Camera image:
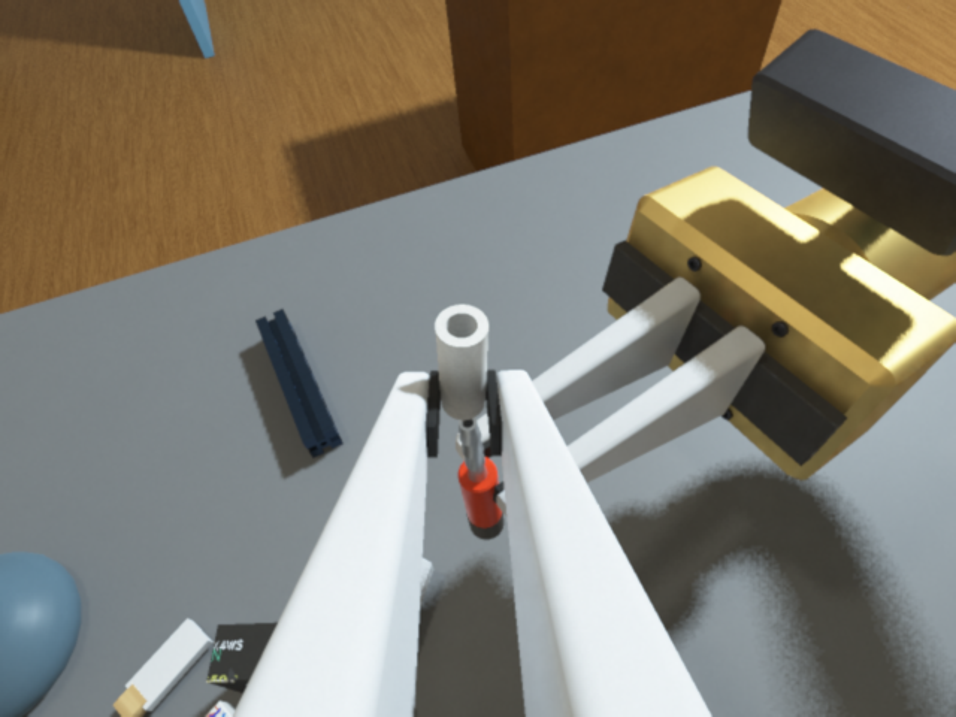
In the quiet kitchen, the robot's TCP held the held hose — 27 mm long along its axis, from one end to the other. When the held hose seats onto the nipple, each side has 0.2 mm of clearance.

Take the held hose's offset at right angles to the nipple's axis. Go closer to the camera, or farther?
Farther.

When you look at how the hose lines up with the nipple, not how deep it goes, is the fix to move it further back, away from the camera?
Yes

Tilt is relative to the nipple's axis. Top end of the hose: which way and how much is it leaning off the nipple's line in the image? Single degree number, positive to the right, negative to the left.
4.9°
